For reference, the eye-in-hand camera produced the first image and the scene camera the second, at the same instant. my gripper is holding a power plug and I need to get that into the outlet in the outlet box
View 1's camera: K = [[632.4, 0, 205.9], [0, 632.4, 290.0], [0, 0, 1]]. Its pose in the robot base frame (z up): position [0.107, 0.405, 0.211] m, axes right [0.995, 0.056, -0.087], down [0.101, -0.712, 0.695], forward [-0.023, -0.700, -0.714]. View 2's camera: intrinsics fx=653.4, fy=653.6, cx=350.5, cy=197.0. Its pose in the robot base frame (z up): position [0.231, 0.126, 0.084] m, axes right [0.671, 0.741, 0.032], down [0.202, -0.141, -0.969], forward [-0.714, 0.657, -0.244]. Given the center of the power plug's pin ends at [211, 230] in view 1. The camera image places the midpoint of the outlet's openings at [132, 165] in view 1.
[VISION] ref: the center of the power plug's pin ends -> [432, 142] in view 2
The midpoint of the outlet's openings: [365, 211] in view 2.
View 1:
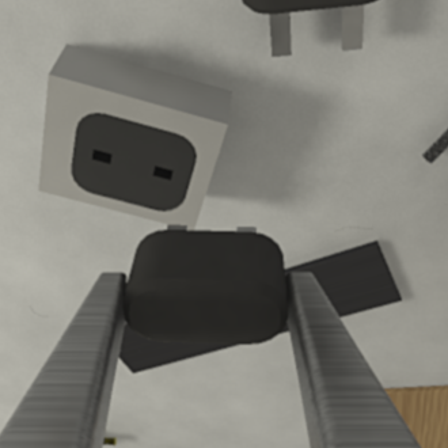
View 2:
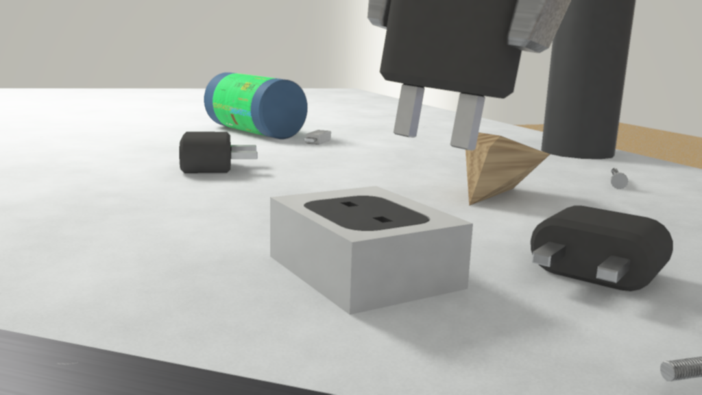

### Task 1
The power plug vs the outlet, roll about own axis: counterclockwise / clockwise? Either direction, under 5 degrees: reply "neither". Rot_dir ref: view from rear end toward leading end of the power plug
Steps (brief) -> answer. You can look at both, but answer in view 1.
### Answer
Across its leading end, its midline runs from [168, 229] to [256, 231]
Matched to the outlet, that would run from [169, 219] to [254, 241]
So it's rolled about 15° counterclockwise
Final answer: Counterclockwise
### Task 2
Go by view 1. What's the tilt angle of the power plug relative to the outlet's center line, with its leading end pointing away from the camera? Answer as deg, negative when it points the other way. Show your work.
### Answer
Leading end at [211, 230]
30 mm back along its center line: [207, 284]
If it were straight, that would be at [203, 296]
The difference has a component of 11.6 px toward the camera
At about 2.53 px/mm, that's 11.6 / 2.53 = 4.6 mm
Its rear end leans asin(4.6 / 30) = 9° that way, so its leading end points away from the camera
Final answer: 9
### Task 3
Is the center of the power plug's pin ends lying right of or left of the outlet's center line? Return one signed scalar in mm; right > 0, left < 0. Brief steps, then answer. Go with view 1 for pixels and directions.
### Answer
Leading end at [211, 230], outlet at [132, 165]
Gap along the axis ≈ 29.1 mm
Pushed straight in, it lands at [218, 179]
Its miss has a component of 86.9 px right
Scale that way ≈ 2.85 px/mm
Offset = 86.9 / 2.85 = 30.5 mm
Final answer: 30.5
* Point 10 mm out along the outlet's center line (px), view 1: [127, 181]
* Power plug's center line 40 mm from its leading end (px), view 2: [457, 7]
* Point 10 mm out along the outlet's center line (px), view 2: [366, 183]
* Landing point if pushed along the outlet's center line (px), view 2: [426, 233]
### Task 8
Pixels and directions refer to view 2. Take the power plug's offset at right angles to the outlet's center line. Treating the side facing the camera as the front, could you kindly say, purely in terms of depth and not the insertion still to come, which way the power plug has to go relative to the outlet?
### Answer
Toward the back
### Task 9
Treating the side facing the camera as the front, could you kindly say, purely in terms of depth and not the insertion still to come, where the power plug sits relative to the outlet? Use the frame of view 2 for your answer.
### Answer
In front of it
